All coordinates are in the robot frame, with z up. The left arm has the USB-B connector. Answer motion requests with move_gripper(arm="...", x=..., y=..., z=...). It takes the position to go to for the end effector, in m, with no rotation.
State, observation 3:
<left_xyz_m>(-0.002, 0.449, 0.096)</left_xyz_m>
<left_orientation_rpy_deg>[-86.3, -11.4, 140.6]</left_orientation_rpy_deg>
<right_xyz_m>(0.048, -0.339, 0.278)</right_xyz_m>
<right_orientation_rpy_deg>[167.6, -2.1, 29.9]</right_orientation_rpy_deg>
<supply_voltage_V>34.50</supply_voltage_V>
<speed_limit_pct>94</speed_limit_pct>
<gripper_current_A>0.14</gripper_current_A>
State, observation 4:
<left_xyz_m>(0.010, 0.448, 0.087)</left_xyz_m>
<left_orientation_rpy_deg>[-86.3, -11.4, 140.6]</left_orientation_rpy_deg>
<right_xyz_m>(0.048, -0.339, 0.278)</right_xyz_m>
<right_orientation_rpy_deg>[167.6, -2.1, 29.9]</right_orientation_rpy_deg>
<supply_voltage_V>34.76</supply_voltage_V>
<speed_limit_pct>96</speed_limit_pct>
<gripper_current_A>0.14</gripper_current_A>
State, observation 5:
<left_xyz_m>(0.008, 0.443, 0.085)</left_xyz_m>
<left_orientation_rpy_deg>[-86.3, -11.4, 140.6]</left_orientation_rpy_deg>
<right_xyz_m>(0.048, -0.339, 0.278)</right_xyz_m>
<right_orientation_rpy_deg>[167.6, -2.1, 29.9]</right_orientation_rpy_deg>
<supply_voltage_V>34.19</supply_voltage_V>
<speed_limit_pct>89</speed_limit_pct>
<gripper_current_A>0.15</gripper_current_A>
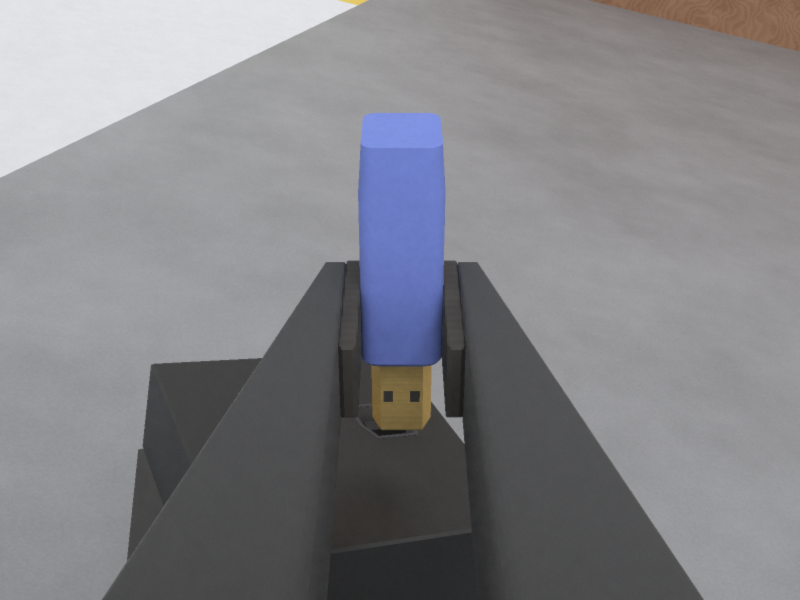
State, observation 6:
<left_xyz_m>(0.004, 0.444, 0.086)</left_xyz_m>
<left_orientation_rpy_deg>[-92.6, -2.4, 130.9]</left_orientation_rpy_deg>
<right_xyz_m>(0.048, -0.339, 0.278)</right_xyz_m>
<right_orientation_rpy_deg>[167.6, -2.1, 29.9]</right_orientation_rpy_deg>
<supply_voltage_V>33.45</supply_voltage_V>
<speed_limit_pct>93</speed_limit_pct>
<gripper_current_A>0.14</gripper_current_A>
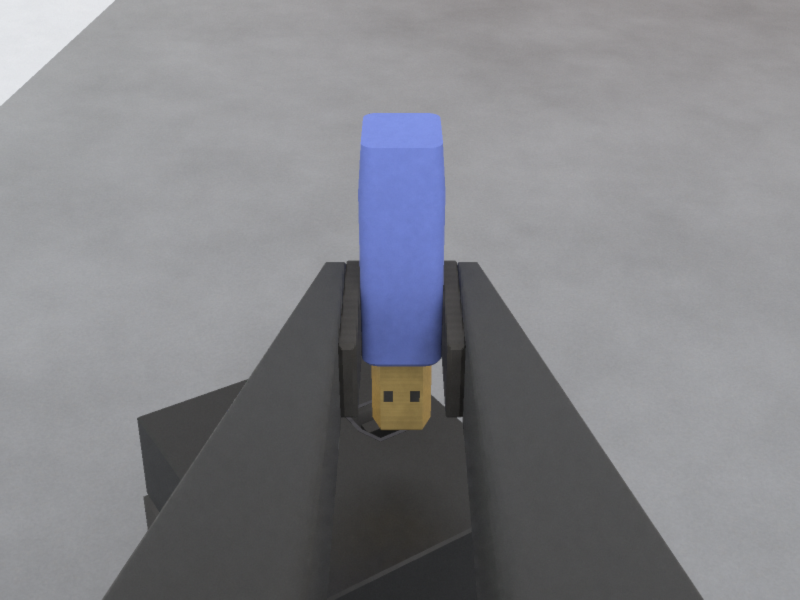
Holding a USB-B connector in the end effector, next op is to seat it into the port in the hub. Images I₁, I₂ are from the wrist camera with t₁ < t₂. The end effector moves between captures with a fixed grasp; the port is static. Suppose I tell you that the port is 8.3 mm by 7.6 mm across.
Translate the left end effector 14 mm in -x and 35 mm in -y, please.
move_gripper(arm="left", x=-0.010, y=0.409, z=0.086)
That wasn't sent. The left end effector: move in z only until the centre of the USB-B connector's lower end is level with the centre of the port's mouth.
move_gripper(arm="left", x=0.004, y=0.444, z=0.077)
